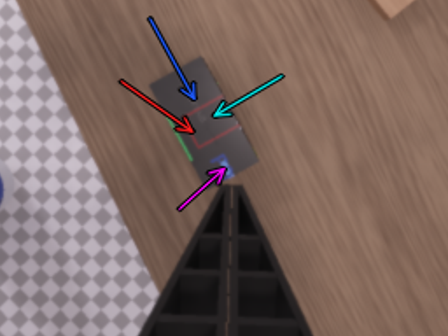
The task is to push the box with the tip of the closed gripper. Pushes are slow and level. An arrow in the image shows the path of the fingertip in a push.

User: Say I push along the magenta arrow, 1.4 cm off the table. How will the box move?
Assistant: It slides, and turns counterclockwise by about 20° (seen from above).
